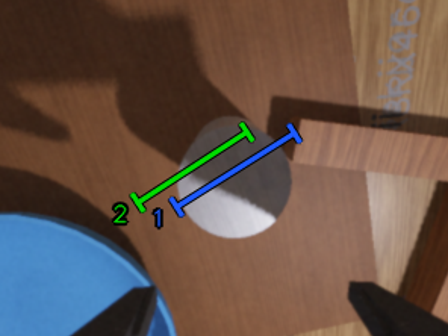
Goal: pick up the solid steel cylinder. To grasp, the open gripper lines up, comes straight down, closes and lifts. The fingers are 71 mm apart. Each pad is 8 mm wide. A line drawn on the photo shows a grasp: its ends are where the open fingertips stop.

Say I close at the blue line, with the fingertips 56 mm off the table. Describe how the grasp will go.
It's held firmly, and lifts cleanly.
